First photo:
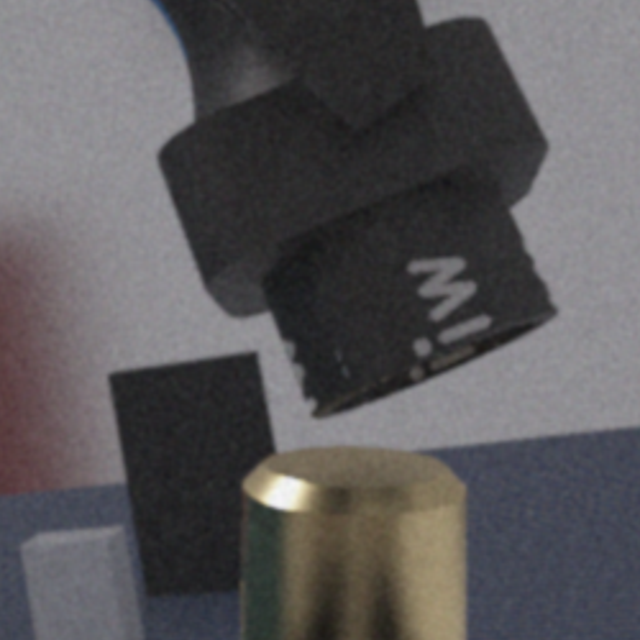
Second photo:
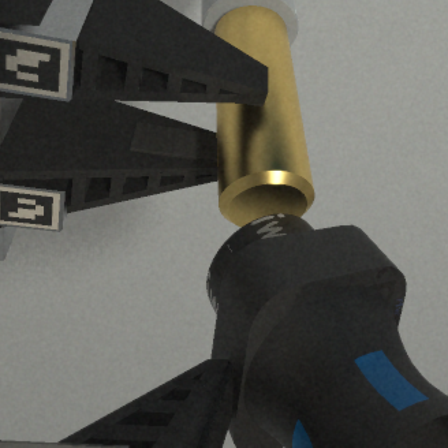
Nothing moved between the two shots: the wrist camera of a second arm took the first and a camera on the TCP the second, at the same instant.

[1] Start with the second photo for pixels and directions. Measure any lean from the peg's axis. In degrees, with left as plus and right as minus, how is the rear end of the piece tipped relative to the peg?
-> -20°
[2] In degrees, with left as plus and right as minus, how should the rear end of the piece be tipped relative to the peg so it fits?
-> +20°
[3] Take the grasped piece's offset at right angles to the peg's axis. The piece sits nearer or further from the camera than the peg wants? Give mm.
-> Further, 8.1 mm.
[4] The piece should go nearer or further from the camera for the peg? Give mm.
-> Nearer, 8.1 mm.
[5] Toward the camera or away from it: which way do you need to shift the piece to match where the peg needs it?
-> Toward
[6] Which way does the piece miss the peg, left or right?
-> left
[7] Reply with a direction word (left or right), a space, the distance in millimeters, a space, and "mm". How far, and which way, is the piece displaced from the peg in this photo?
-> left 2.0 mm
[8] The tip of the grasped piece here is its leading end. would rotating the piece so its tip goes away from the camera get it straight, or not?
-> no
